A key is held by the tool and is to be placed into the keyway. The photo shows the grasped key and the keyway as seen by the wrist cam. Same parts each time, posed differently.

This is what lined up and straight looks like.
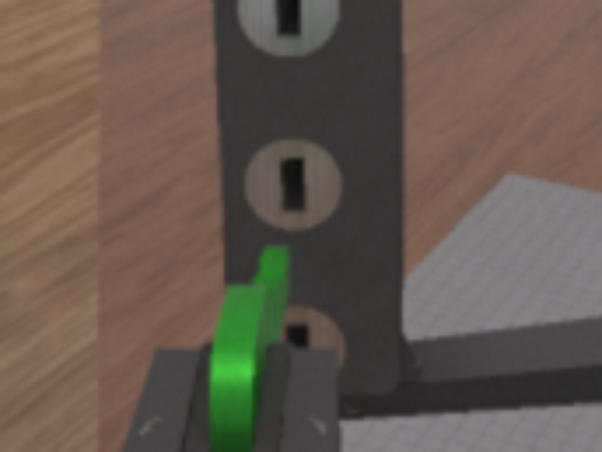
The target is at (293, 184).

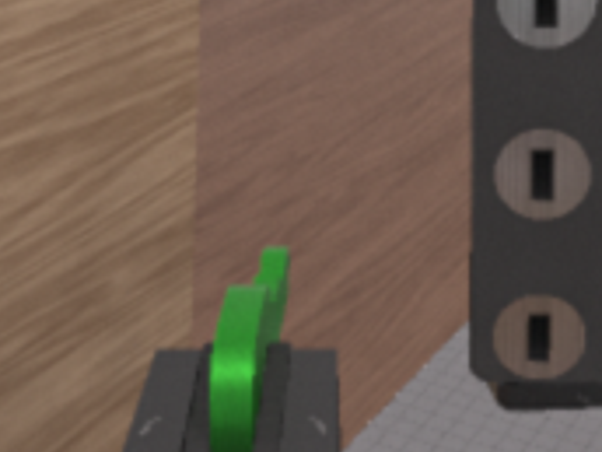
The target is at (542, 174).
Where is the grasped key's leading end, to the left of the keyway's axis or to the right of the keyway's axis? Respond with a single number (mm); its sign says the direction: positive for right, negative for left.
-32.2

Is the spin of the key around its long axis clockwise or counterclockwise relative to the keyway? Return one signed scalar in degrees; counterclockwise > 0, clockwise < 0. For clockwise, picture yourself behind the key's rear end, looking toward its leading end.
0

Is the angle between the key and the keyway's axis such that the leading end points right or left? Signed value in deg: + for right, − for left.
-3

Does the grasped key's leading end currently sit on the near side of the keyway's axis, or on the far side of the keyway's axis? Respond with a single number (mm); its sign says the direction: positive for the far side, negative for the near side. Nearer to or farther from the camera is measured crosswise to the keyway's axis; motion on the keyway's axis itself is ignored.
3.4

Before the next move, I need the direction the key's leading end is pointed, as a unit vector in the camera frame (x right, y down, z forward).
[-0.01, -0.28, 0.96]

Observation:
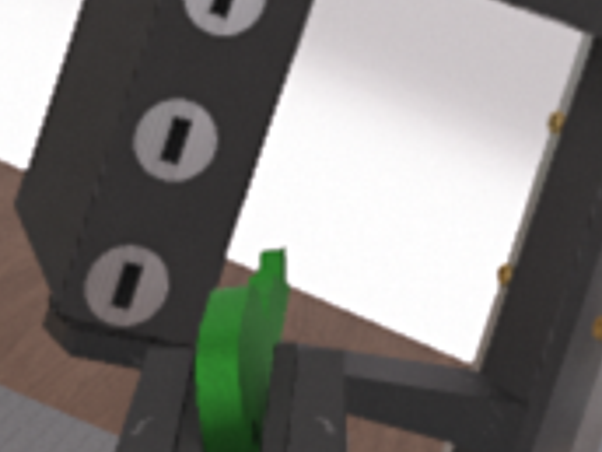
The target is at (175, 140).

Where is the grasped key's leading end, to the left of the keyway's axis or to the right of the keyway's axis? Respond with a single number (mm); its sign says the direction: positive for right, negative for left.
-0.7

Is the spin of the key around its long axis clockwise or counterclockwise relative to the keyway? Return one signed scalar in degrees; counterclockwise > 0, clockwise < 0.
29

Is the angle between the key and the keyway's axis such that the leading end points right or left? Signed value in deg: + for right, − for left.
20

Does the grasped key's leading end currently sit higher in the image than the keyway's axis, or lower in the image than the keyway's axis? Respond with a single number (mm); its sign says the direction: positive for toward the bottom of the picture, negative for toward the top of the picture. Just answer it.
1.6

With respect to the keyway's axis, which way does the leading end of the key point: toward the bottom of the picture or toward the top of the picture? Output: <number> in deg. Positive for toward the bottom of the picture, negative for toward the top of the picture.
-7

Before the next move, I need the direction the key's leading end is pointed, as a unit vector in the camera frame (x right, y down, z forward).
[-0.01, -0.28, 0.96]
